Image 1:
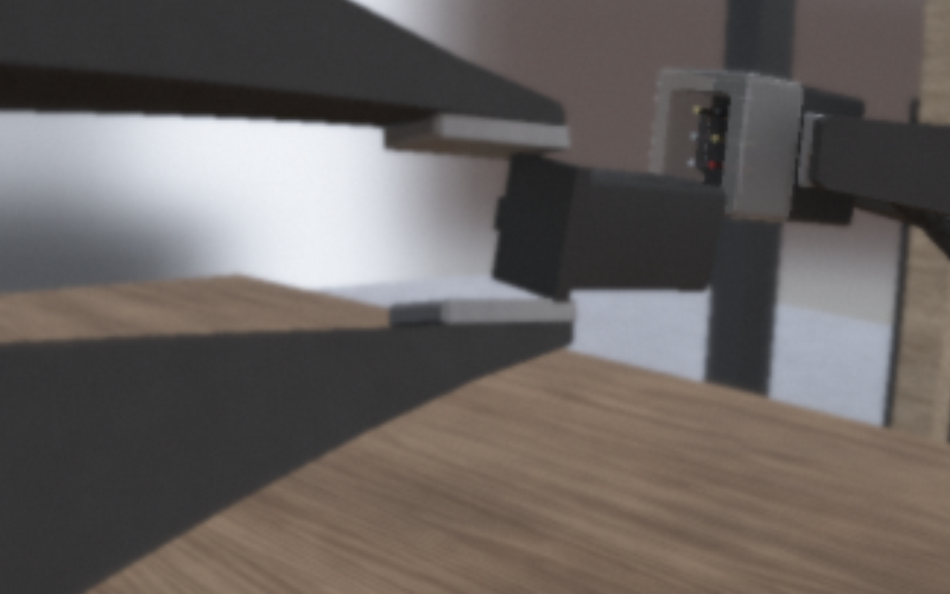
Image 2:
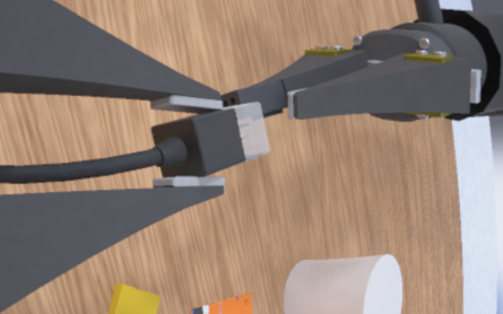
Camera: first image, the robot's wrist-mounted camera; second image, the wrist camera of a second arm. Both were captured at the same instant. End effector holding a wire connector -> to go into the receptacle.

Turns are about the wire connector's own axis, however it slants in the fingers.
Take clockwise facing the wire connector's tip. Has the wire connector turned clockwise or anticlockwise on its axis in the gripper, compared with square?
anticlockwise
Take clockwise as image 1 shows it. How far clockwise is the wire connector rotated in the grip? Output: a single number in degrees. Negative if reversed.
17
